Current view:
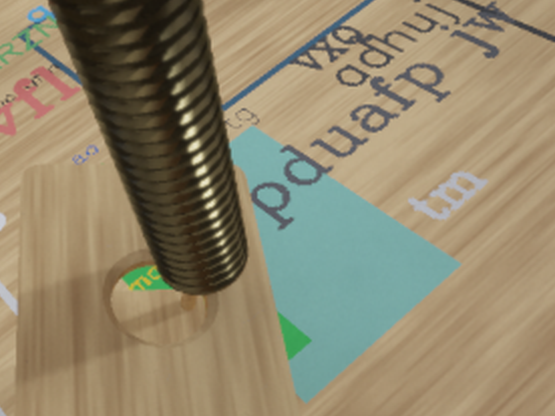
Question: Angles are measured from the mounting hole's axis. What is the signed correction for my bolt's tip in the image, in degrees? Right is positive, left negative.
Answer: -17°
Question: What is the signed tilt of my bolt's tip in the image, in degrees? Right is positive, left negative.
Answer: 17°
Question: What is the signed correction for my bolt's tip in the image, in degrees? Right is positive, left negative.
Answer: -17°
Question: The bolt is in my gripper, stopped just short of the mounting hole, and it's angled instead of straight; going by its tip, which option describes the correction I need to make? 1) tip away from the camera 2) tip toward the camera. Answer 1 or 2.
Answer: 2
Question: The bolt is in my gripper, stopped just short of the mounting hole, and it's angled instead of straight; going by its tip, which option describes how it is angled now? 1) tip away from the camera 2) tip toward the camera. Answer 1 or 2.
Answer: 1
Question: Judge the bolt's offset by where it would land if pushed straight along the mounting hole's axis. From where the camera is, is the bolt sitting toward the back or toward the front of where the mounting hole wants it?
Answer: back
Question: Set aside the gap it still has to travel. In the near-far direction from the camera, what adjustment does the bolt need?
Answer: Move it nearer the camera.
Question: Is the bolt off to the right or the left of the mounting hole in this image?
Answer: The right
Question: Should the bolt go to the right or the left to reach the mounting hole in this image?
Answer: The left
